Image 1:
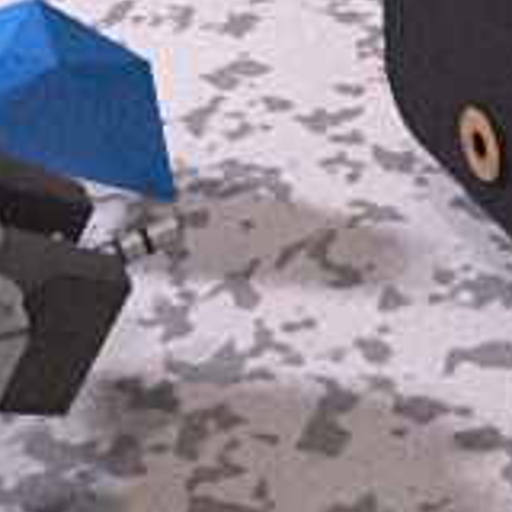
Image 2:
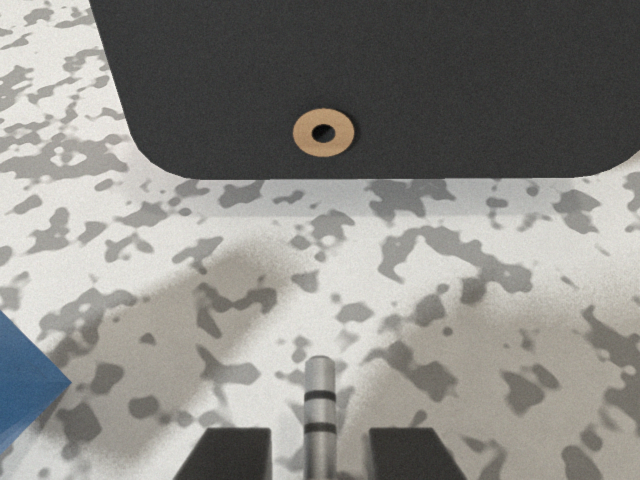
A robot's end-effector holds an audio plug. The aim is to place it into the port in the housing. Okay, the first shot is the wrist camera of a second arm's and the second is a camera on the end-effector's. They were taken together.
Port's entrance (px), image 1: [479, 144]
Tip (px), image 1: [181, 226]
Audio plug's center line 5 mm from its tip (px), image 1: [143, 242]
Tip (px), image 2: [319, 359]
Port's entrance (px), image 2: [323, 133]
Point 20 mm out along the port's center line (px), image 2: [325, 226]
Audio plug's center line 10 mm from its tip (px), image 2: [320, 448]
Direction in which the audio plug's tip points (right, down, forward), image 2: [0.00, -0.84, 0.54]
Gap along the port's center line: 40.8 mm
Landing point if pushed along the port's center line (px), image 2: [318, 132]
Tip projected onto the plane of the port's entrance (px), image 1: [476, 140]
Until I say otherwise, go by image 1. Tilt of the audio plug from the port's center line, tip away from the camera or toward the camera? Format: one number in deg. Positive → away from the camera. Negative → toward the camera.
-5
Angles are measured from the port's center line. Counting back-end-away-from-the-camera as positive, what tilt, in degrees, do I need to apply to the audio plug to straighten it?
-5 degrees
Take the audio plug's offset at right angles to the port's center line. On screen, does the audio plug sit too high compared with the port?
Yes
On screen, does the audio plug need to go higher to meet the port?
No
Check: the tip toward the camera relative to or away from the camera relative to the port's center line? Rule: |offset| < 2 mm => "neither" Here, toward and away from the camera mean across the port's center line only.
neither
